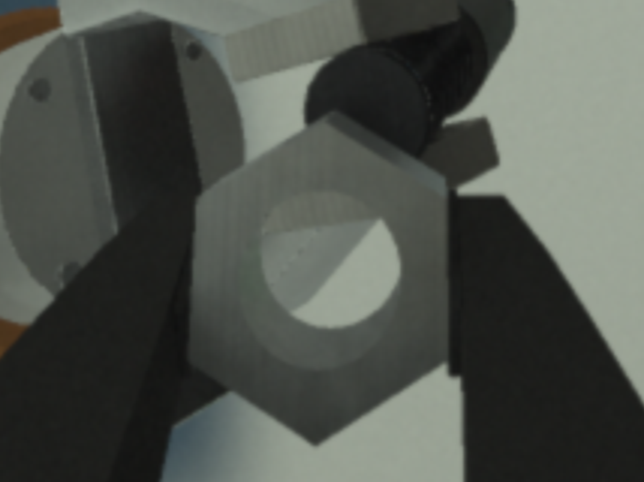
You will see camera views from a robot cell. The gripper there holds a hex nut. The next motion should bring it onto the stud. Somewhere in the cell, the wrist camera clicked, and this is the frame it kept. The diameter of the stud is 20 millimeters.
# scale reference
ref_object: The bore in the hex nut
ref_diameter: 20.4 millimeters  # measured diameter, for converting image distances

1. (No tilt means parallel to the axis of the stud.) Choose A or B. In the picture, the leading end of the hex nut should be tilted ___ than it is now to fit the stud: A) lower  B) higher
B

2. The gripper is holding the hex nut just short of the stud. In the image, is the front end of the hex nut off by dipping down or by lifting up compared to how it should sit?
down

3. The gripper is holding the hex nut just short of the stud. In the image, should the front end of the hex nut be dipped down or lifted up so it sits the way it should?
up

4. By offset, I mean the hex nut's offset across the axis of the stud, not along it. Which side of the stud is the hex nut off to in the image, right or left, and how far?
Left, 3.8 mm

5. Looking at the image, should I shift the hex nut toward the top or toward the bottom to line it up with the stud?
Shift it toward the top of the image.

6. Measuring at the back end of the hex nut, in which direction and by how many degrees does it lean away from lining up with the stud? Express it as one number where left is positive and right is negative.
-9°

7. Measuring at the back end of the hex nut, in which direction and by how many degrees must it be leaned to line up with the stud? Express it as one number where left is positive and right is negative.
+9°
